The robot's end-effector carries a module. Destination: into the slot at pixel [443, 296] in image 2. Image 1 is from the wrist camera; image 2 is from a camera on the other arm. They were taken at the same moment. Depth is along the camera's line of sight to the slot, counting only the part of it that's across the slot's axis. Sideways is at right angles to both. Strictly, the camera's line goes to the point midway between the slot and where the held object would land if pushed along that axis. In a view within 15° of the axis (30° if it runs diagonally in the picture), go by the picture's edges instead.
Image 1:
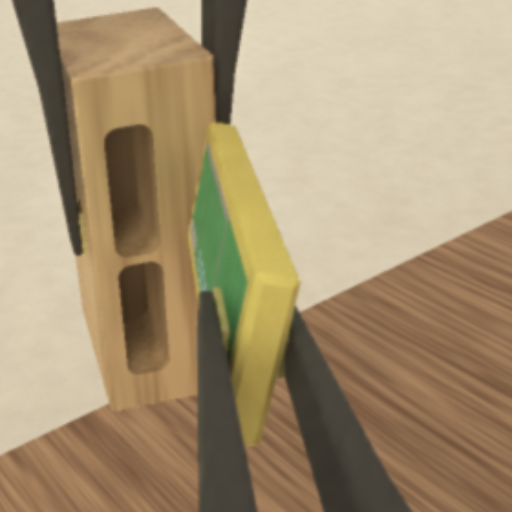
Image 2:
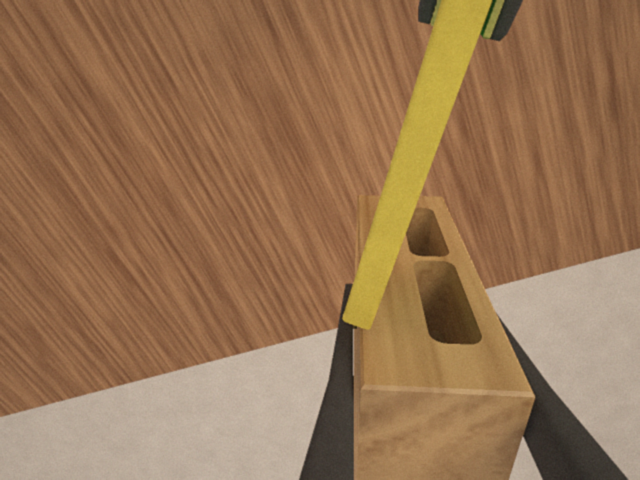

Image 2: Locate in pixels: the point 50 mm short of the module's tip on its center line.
(423, 129)
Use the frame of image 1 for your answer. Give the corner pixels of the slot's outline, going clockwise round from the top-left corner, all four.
(102, 130), (151, 122), (161, 251), (116, 259)
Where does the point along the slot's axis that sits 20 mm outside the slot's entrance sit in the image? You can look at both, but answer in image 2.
(452, 236)
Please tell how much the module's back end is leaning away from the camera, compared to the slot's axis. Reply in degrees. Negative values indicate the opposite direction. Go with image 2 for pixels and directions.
-3.8
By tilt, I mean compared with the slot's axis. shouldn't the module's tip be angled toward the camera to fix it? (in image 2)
yes
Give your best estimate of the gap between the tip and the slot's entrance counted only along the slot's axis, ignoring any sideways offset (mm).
1.9 mm
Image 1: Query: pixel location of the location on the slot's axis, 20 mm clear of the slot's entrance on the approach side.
(149, 226)
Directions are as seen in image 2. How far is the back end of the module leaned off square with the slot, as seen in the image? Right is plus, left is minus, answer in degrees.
12.8°
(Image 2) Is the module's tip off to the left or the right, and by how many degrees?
The left, 12.8°
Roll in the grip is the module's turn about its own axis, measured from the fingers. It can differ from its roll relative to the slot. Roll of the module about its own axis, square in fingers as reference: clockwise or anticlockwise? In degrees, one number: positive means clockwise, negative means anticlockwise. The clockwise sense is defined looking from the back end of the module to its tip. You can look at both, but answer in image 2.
7.2
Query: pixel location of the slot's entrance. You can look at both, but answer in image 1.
(133, 193)
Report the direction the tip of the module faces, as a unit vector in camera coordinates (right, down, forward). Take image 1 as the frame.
[0.07, -0.37, 0.93]
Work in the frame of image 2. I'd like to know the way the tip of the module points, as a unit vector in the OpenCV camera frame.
[-0.19, 0.80, 0.56]
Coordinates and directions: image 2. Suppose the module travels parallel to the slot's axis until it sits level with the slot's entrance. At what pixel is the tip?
(368, 295)
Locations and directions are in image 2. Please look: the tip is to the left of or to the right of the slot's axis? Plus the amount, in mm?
left, 21.8 mm
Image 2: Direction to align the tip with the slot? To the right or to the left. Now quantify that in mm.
right, 21.8 mm
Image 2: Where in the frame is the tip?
(368, 289)
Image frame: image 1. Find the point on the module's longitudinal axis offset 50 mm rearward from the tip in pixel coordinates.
(230, 259)
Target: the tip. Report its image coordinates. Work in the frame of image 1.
(211, 182)
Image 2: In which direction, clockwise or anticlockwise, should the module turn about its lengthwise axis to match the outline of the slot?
anticlockwise
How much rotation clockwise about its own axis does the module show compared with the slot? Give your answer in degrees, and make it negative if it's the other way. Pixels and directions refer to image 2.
13.5
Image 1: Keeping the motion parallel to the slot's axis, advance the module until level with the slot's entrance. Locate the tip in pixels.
(209, 179)
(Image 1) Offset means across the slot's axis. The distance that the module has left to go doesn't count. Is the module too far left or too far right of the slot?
right
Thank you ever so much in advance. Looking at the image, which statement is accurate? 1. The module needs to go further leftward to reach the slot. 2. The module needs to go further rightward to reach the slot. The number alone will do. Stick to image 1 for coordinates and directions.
1
